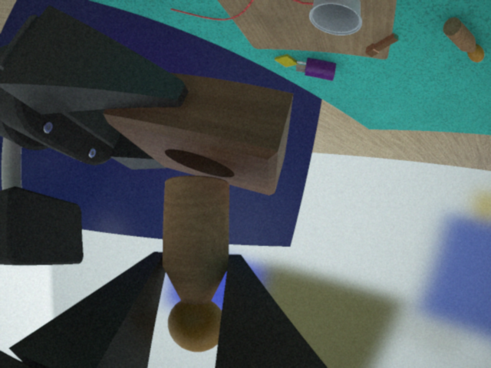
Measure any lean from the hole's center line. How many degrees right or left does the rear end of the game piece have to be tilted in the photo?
16° left.
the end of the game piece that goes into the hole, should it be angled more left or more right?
right
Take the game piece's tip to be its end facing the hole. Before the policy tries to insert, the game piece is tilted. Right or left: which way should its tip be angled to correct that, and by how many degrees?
Right, 16 degrees
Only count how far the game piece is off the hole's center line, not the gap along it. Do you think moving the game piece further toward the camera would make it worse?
No
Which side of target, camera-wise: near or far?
Far.
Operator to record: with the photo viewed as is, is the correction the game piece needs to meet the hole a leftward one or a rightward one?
Leftward
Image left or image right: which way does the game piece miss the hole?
Image right
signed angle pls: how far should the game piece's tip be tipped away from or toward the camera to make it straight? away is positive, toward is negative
-4°
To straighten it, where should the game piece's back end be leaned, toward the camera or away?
It should be leaned away from the camera.
